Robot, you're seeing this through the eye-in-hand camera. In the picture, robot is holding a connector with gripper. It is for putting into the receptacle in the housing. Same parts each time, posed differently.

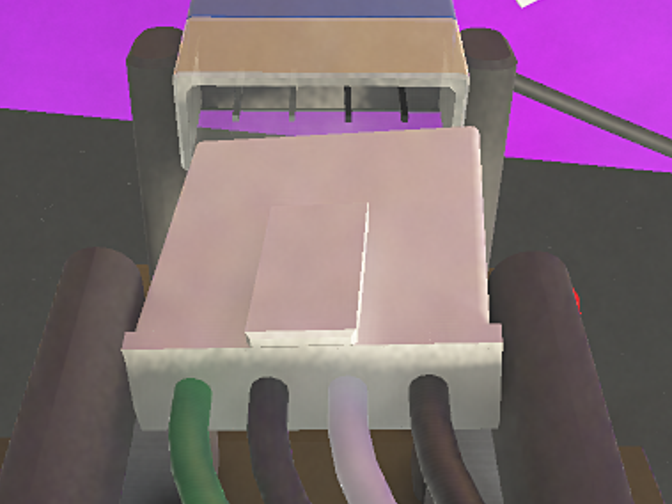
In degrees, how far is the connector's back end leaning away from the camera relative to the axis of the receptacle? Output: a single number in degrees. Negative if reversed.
0
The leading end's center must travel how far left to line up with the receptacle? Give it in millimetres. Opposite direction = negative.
1.8

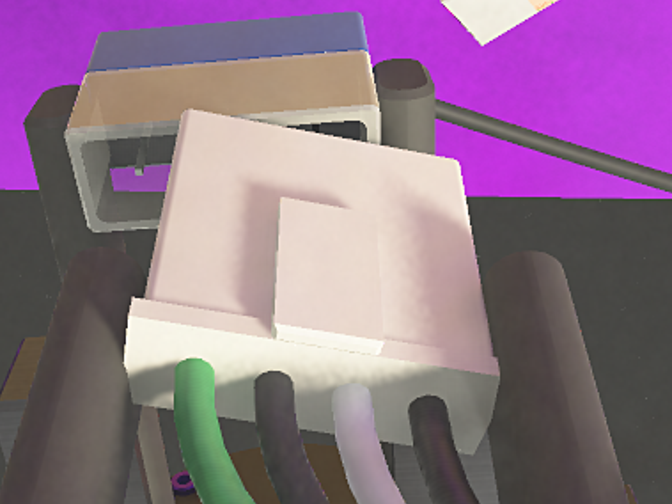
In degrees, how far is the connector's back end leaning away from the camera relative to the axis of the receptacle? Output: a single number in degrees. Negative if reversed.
3
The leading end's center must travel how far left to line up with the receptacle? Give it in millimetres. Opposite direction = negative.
8.6

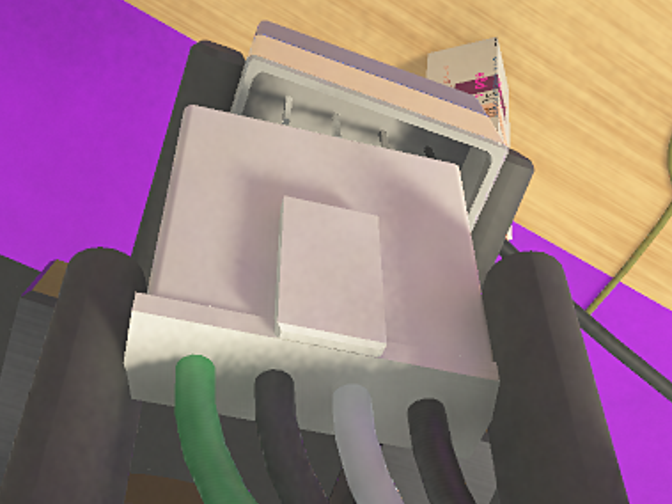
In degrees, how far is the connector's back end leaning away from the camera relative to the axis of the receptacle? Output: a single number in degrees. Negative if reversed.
16
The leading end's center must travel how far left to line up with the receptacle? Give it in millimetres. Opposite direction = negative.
-5.0

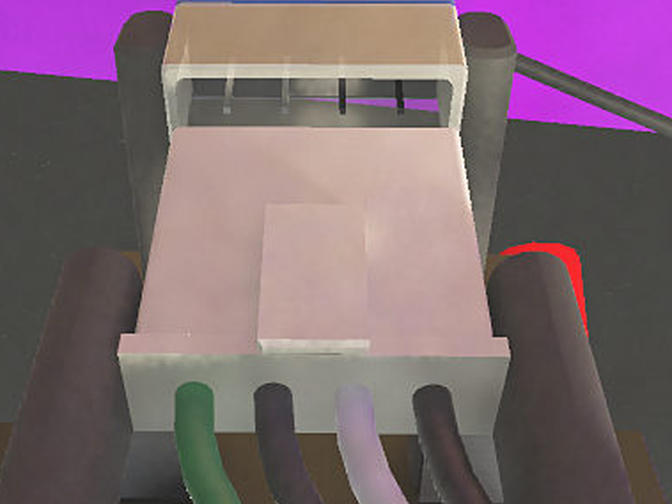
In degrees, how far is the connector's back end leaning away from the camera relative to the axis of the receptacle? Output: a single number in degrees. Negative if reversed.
0
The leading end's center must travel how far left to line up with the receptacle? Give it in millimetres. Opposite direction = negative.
0.2
